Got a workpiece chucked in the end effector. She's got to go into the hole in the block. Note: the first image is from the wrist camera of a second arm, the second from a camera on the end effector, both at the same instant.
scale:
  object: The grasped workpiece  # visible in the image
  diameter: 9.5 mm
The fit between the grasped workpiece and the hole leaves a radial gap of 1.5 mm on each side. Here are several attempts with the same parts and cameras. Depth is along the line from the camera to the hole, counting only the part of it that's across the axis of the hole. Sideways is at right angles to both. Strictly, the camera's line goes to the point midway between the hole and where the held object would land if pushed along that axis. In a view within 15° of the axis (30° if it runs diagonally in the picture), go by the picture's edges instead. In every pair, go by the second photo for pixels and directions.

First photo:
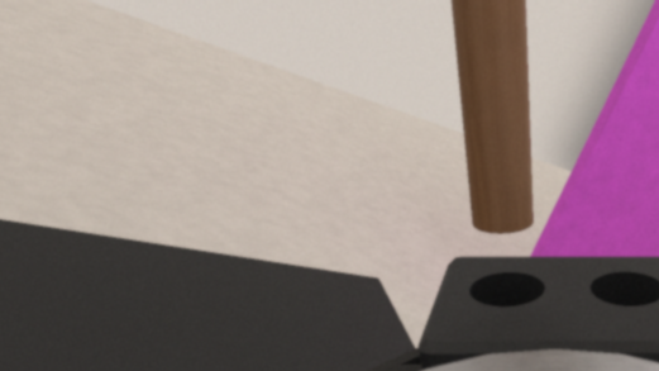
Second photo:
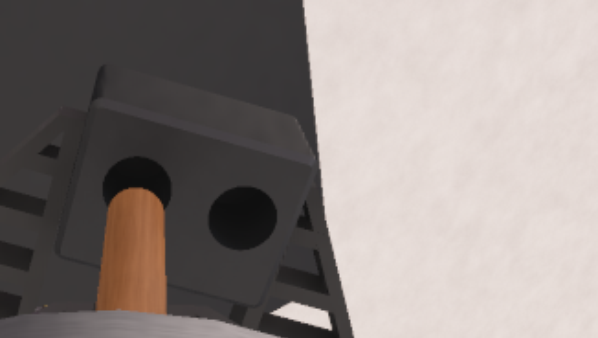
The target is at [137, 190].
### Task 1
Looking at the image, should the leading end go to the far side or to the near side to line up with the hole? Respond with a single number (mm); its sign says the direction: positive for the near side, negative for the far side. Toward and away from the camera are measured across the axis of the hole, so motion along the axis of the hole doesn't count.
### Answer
0.0

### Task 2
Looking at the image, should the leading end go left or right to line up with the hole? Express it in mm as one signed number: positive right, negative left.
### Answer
0.0

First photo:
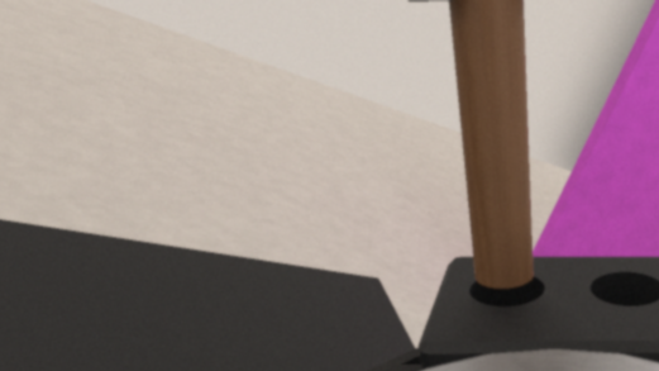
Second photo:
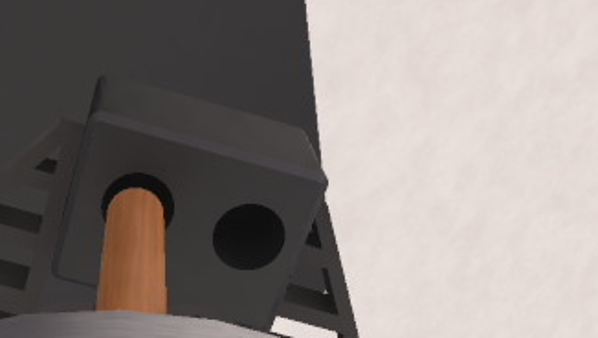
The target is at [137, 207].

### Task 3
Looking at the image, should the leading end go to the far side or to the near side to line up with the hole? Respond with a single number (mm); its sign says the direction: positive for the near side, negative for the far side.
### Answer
+0.2

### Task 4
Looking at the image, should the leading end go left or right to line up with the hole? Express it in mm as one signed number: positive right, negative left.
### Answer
+0.4

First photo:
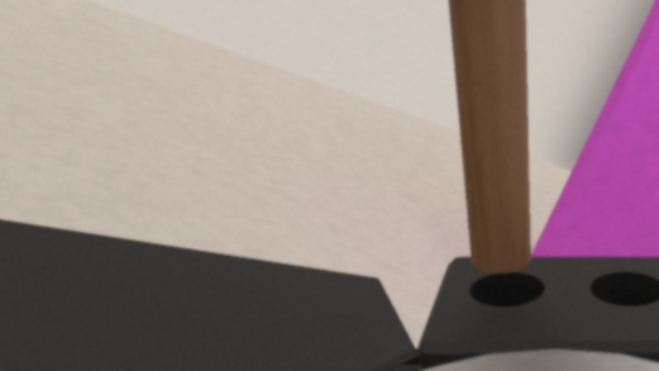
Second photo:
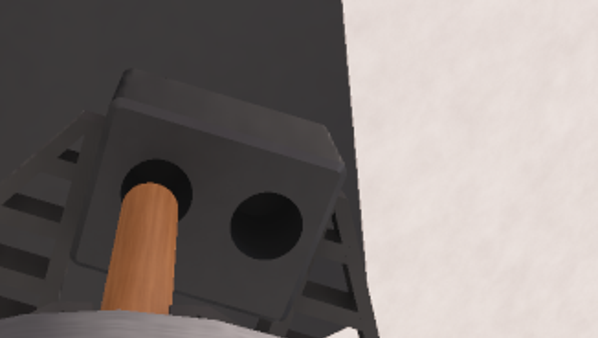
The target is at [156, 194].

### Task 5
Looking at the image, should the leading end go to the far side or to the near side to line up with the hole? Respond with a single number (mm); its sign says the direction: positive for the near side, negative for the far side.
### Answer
+0.8

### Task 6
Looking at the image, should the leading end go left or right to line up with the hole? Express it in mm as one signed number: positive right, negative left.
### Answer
+0.7

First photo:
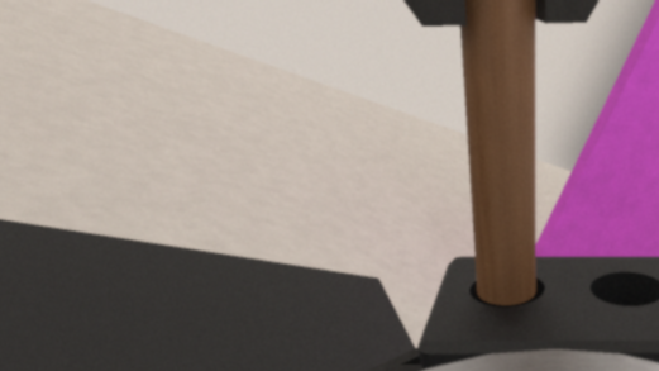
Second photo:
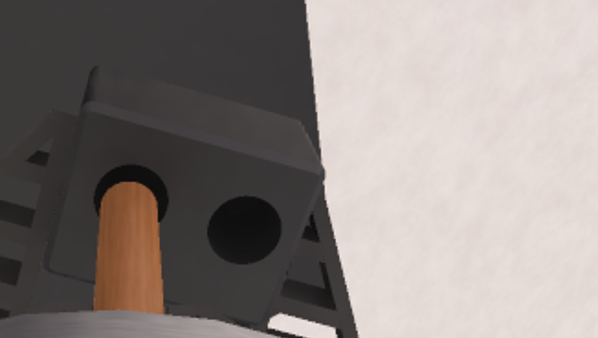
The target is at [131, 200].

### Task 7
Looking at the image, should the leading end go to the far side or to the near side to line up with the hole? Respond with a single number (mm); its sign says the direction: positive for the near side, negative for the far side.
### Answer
+1.3

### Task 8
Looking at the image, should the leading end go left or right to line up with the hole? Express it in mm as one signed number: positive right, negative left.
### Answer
+0.3

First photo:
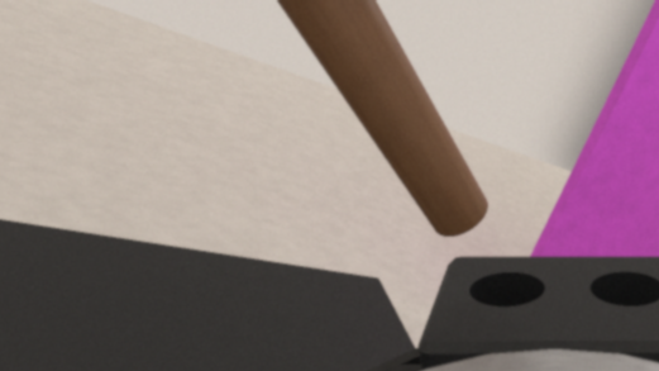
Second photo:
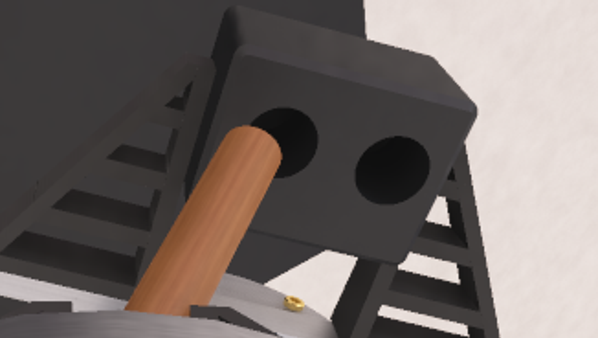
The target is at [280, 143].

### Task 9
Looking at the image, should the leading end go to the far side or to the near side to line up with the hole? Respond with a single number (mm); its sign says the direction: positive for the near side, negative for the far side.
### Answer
-5.3

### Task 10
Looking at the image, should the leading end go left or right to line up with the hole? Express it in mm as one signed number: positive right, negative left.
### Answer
+4.7
